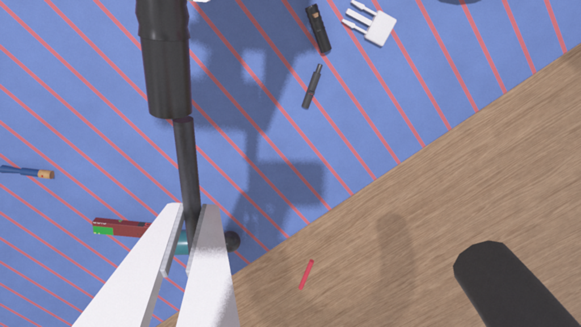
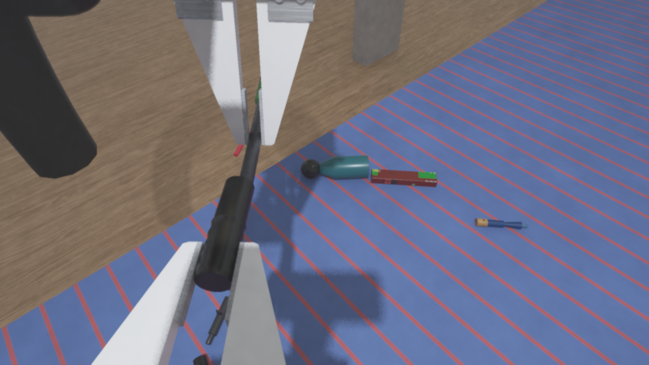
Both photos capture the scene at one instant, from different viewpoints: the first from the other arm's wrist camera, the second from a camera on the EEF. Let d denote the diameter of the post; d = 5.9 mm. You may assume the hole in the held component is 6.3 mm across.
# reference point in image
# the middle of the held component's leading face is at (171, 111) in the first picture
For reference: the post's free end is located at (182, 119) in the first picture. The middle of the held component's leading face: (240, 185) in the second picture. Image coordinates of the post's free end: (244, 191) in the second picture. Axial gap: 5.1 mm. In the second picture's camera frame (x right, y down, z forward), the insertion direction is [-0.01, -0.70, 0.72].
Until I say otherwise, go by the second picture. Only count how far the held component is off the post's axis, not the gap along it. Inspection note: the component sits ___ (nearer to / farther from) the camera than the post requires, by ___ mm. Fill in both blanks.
Nearer to, 8 mm
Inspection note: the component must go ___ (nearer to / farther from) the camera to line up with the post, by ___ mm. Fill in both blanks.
Farther from, 8 mm
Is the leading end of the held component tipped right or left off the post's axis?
right
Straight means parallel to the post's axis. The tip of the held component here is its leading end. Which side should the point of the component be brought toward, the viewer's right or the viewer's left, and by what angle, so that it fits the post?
The viewer's left, 2°
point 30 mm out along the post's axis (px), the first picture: (170, 2)
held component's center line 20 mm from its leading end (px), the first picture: (164, 28)
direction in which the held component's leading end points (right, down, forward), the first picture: [-0.10, 0.87, 0.49]
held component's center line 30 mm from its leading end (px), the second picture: (220, 256)
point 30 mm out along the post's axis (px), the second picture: (230, 257)
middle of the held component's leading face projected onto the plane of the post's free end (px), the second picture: (242, 176)
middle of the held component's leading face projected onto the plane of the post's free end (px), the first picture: (173, 130)
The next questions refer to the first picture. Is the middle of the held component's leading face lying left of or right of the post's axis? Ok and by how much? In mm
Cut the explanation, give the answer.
left, 3 mm
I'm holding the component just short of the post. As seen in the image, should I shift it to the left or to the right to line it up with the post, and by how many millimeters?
To the right, 3 mm
